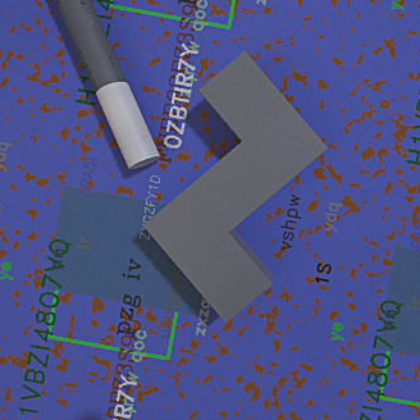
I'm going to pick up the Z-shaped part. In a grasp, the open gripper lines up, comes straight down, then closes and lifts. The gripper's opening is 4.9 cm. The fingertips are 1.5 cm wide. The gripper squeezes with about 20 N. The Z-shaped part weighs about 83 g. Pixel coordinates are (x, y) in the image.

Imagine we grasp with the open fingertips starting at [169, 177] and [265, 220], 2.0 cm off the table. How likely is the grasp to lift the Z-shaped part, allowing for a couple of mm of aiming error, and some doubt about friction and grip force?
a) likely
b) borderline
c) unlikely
b
